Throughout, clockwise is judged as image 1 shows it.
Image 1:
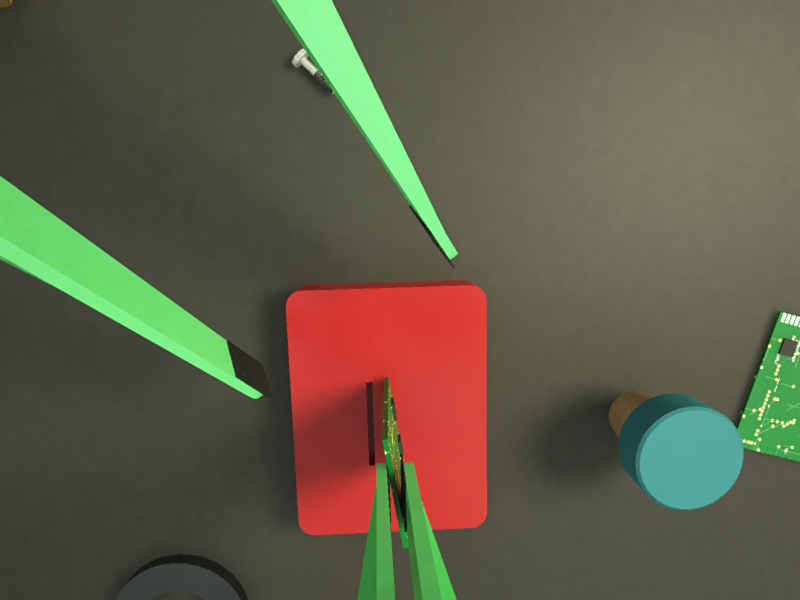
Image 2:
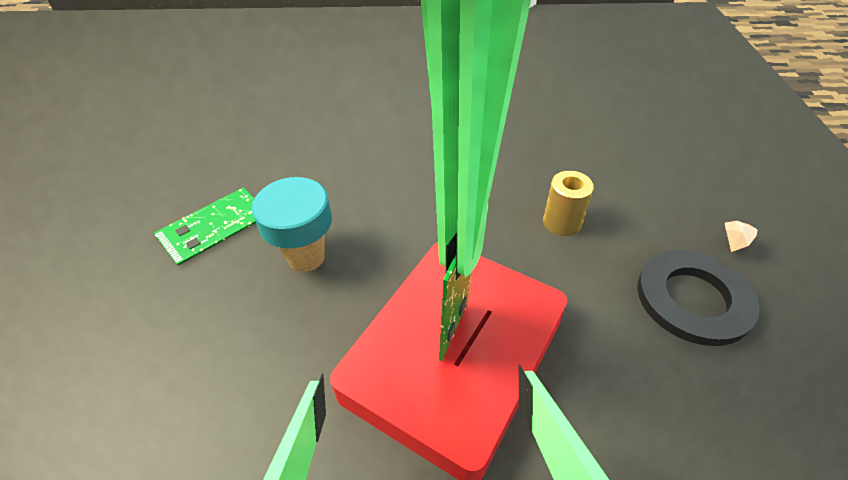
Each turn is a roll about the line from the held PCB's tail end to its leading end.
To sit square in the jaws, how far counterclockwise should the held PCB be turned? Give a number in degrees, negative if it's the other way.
-8
